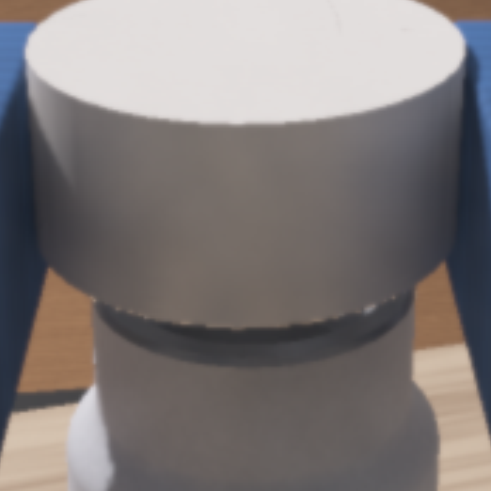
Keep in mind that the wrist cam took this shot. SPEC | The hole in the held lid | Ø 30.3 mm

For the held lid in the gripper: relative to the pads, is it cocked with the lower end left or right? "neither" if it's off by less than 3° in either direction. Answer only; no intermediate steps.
neither
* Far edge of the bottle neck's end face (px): (254, 211)
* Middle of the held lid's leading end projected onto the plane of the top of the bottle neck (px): (248, 305)
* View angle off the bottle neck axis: 63°
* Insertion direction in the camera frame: [-0.02, 0.95, 0.31]
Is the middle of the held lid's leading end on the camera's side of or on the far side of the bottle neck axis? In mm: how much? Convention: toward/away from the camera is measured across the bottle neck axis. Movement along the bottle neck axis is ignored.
5 mm to the camera's side
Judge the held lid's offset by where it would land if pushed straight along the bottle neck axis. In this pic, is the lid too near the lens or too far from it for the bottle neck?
Too near
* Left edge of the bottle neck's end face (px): (98, 279)
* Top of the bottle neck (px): (254, 277)
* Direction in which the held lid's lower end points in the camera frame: [-0.02, 0.94, 0.33]
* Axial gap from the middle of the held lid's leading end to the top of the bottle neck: 8 mm
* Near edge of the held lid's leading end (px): (248, 330)
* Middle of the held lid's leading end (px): (248, 222)
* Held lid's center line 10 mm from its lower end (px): (248, 110)
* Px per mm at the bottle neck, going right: 11.4
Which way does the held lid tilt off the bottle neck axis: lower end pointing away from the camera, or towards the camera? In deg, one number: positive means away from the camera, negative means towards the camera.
1
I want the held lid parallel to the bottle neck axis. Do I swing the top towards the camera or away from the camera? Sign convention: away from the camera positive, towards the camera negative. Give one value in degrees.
1
